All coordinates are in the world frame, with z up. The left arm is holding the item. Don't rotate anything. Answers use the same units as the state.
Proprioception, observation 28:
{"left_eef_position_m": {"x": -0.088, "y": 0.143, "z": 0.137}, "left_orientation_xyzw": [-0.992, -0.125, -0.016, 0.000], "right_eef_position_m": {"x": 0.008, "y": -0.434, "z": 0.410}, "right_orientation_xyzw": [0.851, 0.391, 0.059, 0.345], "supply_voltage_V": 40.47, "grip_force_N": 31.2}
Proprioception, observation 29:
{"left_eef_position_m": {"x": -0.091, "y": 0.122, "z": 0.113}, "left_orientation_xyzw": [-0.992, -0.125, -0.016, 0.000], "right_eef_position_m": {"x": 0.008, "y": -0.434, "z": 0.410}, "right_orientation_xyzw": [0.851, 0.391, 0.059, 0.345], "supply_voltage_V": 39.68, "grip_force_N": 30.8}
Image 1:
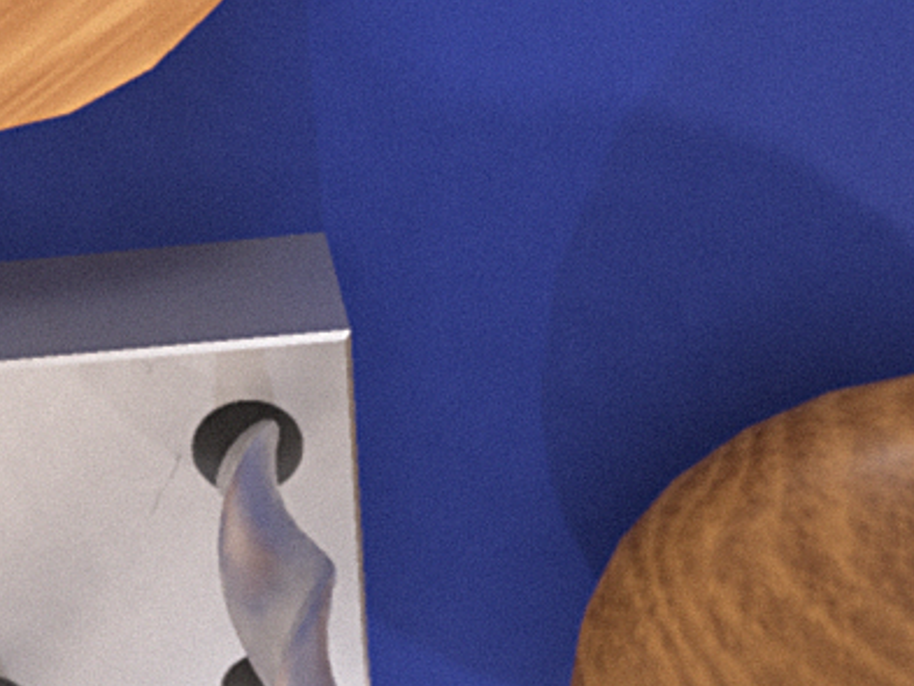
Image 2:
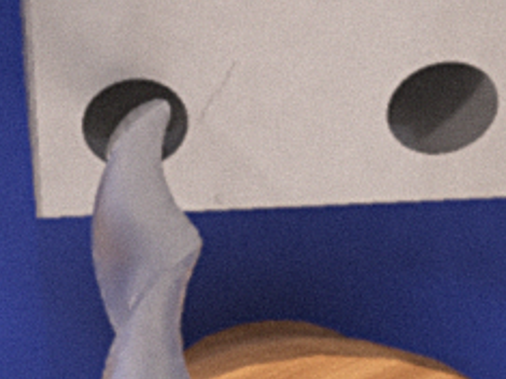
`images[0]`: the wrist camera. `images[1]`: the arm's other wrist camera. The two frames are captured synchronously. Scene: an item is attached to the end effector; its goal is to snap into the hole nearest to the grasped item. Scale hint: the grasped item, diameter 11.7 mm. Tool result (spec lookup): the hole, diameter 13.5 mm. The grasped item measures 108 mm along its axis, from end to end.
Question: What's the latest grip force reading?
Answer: 30.8 N
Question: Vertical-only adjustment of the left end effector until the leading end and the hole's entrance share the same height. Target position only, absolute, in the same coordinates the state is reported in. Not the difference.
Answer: {"x": -0.091, "y": 0.122, "z": 0.111}
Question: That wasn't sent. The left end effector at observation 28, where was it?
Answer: {"x": -0.088, "y": 0.143, "z": 0.137}
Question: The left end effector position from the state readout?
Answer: {"x": -0.091, "y": 0.122, "z": 0.113}
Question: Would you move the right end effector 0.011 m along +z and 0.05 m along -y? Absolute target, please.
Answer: {"x": 0.008, "y": -0.484, "z": 0.421}
